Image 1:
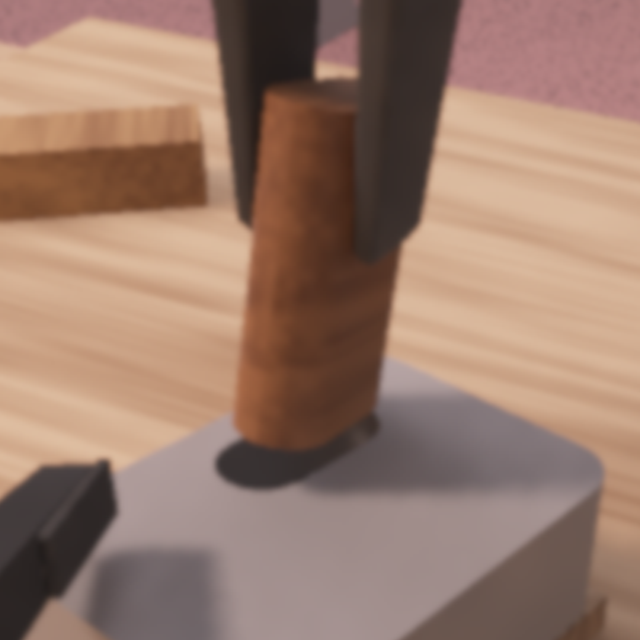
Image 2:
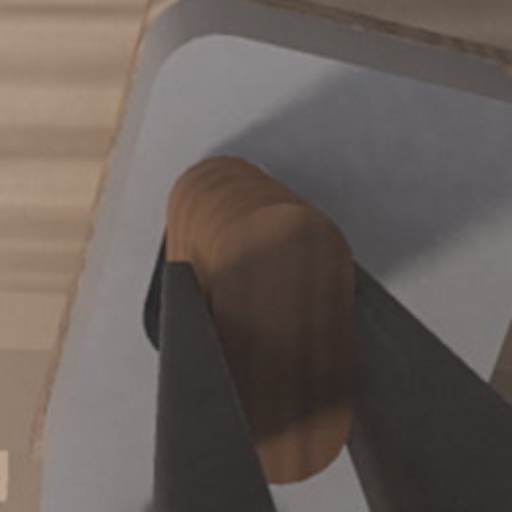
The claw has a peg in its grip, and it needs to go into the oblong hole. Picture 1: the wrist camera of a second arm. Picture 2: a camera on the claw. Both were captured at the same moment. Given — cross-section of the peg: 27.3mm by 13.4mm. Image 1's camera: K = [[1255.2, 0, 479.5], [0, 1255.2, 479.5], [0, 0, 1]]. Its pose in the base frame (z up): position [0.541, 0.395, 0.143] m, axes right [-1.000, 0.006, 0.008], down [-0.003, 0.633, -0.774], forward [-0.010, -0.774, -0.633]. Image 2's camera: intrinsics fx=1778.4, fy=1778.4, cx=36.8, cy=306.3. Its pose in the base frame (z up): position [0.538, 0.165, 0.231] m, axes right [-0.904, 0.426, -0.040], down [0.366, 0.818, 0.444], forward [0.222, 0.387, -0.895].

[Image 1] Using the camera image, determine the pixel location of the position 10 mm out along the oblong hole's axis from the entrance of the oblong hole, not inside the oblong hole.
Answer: [298, 381]
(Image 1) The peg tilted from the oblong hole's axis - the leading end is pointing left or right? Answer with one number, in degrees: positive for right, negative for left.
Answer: -8
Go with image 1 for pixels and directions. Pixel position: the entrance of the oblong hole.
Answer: [299, 442]
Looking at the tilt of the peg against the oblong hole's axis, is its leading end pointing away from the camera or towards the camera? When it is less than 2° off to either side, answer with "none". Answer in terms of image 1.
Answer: Towards
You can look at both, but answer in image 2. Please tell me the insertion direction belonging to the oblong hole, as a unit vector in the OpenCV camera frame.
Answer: [0.02, -0.36, 0.93]
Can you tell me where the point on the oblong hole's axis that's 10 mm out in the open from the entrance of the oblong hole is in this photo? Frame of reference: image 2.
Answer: [219, 293]
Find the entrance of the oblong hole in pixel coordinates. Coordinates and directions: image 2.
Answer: [212, 264]
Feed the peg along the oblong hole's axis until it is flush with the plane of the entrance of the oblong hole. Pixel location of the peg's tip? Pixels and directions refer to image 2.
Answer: [219, 256]
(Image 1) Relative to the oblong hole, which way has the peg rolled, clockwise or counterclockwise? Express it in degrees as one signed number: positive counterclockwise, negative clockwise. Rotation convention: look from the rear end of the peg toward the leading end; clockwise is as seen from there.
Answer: +14
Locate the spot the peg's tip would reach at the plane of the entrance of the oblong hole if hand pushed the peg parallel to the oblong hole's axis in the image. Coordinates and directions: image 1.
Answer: [308, 440]
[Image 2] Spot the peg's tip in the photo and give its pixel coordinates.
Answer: [222, 269]
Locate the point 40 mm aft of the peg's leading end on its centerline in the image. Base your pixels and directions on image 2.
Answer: [276, 338]
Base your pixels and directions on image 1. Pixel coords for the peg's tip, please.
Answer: [307, 411]
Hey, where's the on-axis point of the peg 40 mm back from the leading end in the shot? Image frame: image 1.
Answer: [346, 125]
